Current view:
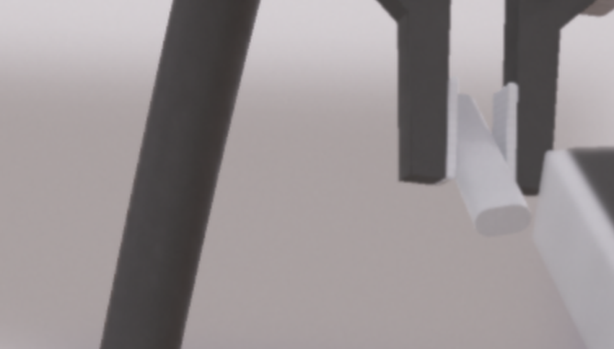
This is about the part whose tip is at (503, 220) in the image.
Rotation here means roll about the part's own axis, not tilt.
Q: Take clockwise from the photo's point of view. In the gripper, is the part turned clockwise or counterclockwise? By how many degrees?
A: 19 deg counterclockwise
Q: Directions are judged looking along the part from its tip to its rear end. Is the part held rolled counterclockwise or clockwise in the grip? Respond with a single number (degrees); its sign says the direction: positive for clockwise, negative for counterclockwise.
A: -19
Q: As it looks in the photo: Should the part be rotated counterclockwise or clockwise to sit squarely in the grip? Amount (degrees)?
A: 19 deg clockwise
